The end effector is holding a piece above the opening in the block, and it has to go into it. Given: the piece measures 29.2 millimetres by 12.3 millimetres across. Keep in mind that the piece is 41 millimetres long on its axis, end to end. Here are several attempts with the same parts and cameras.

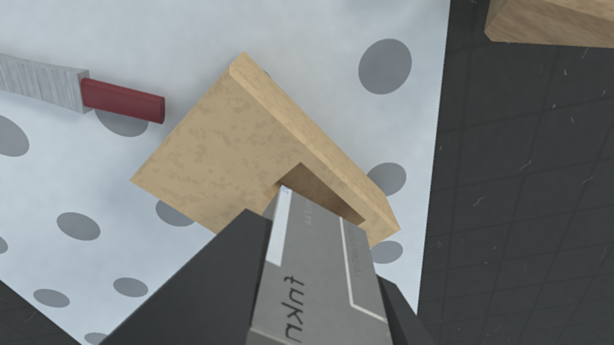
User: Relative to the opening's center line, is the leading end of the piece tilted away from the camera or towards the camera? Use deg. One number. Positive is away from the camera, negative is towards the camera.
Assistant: 5

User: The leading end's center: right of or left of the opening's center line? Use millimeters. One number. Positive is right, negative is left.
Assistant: -1.2

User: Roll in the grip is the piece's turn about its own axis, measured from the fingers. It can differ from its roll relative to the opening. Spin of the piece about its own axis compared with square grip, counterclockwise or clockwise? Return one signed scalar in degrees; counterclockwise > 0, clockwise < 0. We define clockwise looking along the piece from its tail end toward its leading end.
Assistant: 0

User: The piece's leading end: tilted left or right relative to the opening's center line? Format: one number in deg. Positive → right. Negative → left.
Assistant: 4
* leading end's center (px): (314, 222)

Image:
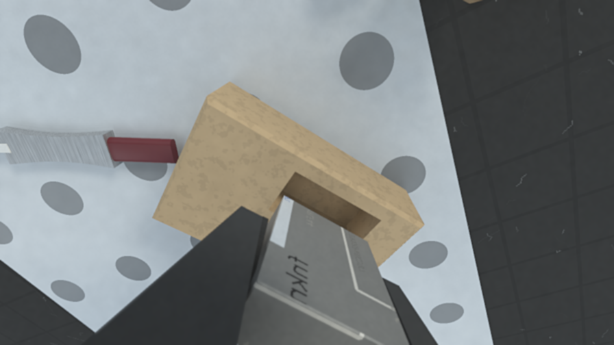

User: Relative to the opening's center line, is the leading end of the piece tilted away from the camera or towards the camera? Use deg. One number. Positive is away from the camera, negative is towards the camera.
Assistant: 14

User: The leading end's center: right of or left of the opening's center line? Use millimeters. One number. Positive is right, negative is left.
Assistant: -3.0

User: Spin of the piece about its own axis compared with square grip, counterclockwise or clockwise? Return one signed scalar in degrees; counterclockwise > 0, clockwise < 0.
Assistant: 2

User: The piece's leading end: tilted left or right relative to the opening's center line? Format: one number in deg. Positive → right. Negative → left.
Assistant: -1
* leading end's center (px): (316, 234)

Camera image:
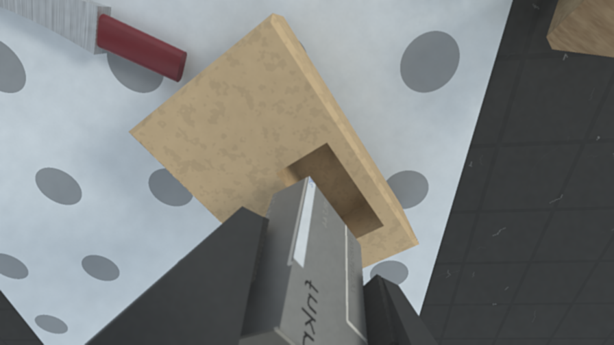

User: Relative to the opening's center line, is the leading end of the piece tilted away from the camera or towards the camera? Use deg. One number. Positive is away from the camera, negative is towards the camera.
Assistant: -4

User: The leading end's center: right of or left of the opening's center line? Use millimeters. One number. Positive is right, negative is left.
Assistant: -4.4

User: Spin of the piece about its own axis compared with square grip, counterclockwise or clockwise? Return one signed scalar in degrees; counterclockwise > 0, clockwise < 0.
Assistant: -24

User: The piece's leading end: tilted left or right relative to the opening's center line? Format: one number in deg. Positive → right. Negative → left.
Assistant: 5
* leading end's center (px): (318, 219)

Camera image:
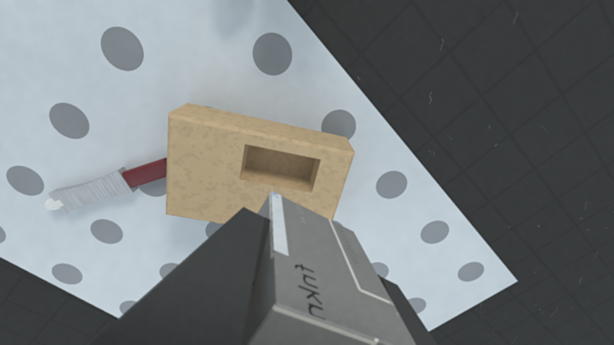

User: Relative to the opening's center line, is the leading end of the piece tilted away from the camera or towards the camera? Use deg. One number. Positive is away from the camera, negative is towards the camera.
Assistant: 5

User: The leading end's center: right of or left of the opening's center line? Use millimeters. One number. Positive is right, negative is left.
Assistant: 9.5

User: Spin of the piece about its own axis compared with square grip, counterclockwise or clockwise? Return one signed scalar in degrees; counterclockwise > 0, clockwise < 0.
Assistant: 0

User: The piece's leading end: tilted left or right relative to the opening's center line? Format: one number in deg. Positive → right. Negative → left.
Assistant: -5
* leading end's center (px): (303, 227)

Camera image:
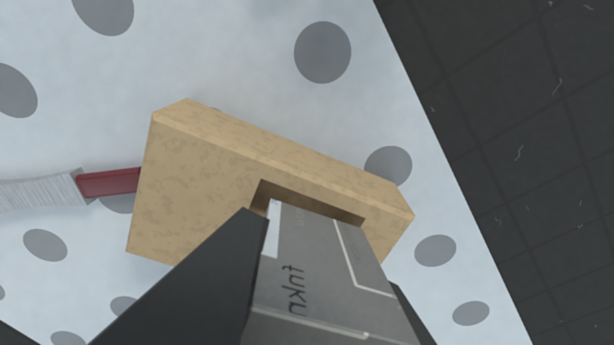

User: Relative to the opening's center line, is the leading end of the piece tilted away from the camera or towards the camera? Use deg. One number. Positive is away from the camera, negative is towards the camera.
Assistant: 8

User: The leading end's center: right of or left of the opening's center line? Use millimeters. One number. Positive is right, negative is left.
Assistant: 2.0

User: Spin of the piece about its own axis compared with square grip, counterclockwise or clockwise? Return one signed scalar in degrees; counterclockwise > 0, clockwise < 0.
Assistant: 11

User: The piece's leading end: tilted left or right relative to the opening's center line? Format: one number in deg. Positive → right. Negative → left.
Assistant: -4
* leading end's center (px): (310, 230)
